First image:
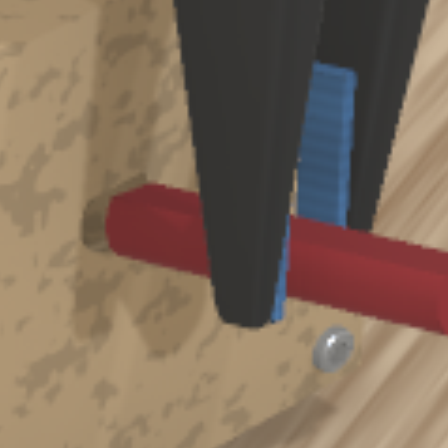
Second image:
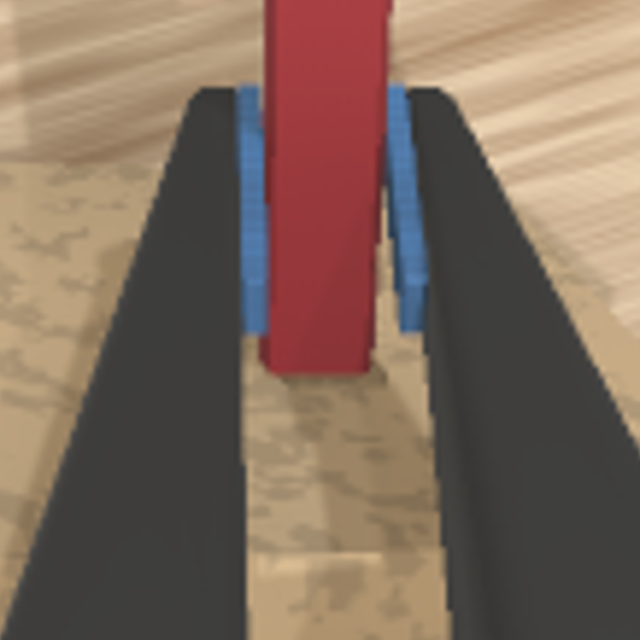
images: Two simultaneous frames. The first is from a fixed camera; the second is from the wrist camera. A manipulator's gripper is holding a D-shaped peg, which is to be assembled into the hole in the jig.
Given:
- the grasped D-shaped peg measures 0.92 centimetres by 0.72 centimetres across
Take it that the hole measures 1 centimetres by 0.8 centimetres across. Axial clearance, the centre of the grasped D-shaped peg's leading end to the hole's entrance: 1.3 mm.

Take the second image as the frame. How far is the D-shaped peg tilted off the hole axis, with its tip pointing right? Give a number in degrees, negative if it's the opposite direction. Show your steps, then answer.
Tip at [316, 353]
30 mm back along its center line: [327, 40]
If it were straight, that would be at [384, 4]
The difference has a component of 48.0 px left
At about 13.53 px/mm, that's 48.0 / 13.53 = 3.5 mm
Its back end leans asin(3.5 / 30) = 7° that way, so its tip points right
So: 7

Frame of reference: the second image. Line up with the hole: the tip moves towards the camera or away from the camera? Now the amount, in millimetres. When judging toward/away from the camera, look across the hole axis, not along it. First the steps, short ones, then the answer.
The second image: tip at [316, 353], hole at [327, 369]
The first image: tip at [130, 213], hole at [114, 209]
Let g be the gap along the axis, d the offset away from the second image's camera, and s the offset to the right in the second image
s ≈ -1.1 mm
In the second image it looks 1.1 mm out along the axis: 0.89 g + 0.45 d = 1.1
In the first image it looks -0.6 mm across the axis (down is positive): 0.93 d + 0.36 s = -0.6
Solving: g = 1.3 mm, d = -0.2 mm
So: 0.2 mm away

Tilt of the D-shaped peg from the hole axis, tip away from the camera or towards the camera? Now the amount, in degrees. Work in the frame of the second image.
14 degrees away

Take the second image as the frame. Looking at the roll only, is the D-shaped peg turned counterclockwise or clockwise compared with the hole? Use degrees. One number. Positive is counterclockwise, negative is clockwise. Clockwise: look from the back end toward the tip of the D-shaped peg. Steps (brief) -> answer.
Across its tip, its midline runs from [259, 354] to [373, 353]
Matched to the hole, that would run from [261, 363] to [371, 344]
So it's rolled about 15° clockwise
So: -15

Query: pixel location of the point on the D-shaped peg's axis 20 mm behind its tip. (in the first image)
[291, 252]

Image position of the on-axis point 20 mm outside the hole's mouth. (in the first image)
[250, 295]

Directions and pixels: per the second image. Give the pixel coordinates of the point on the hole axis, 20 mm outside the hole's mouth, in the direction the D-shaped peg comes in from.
[372, 143]

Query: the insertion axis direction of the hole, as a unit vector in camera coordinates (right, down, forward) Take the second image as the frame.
[-0.15, 0.94, 0.31]

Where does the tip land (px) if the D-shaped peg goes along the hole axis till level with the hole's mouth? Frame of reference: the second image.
[313, 368]

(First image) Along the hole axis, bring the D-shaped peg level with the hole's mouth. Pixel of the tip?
[121, 208]

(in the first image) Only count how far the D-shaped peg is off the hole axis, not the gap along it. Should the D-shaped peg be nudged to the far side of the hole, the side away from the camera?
No
